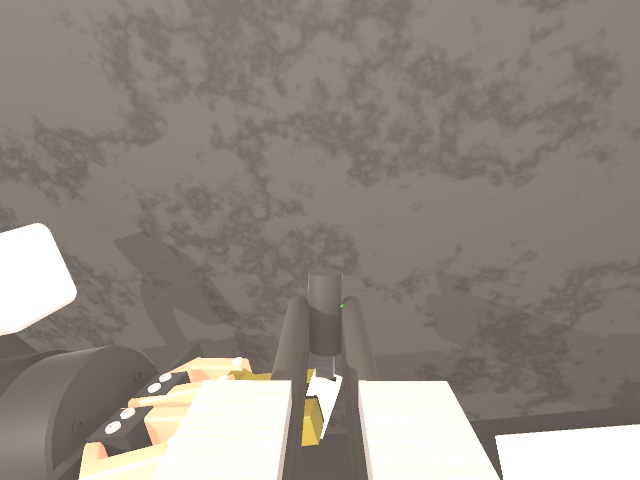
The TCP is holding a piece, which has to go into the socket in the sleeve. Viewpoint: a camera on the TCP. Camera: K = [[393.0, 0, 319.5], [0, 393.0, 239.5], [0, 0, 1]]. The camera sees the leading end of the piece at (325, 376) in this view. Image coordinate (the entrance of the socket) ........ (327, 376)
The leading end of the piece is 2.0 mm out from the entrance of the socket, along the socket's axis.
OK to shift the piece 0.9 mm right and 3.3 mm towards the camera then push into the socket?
No. That move goes the wrong way. Swing the piece's tail end 16° right, pivoting on its tip. Twist it 4° counterclockwise, as seen from its tail end. Move the piece 0.9 mm right and 3.3 mm away from the camera. Then guide it straight in.

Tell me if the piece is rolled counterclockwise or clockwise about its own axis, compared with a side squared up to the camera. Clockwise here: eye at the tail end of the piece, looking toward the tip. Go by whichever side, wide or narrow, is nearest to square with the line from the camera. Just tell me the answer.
Clockwise

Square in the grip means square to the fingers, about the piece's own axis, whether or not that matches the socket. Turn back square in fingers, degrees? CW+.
-15°

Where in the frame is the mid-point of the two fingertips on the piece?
(325, 325)

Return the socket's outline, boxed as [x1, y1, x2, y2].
[318, 371, 336, 382]

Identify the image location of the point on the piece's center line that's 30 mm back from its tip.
(325, 293)

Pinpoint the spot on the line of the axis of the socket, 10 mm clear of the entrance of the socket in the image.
(335, 352)

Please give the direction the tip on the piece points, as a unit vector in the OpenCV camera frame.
[0.00, 0.98, 0.21]

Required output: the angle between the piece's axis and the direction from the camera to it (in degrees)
59°

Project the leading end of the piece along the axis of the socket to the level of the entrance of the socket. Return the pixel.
(323, 380)
